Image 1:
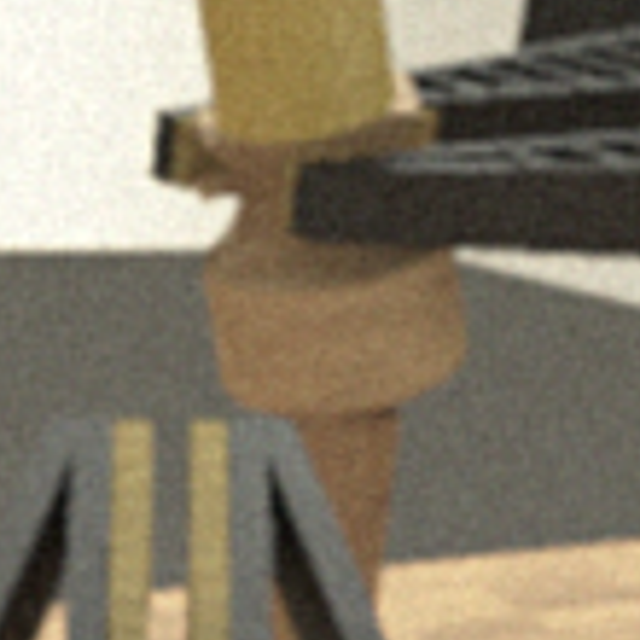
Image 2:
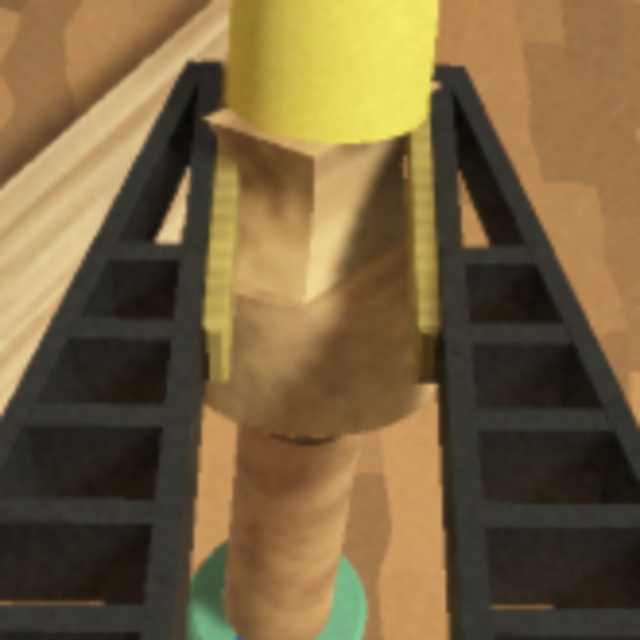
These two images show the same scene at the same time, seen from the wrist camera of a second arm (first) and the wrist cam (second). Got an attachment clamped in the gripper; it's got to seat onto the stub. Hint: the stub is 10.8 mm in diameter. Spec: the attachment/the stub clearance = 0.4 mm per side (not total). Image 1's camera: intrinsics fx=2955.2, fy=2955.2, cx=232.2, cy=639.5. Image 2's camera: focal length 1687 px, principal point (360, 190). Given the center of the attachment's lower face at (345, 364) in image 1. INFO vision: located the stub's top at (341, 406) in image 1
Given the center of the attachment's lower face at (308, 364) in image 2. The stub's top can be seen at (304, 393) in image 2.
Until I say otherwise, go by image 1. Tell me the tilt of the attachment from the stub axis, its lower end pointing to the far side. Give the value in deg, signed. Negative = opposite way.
15

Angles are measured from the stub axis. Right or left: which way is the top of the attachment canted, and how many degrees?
Left, 14 degrees

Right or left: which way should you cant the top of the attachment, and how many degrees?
Right, 14 degrees

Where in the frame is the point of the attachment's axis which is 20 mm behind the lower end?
(313, 152)

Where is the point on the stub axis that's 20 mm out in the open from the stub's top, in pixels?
(368, 183)

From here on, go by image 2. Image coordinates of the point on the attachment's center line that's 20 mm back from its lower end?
(323, 147)

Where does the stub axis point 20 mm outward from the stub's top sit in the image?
(324, 237)

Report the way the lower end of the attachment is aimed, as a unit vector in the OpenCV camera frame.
[-0.08, 0.90, 0.44]

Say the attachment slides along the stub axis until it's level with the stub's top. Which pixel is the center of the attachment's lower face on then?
(304, 391)

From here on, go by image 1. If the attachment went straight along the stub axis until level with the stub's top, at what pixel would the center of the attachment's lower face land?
(340, 406)
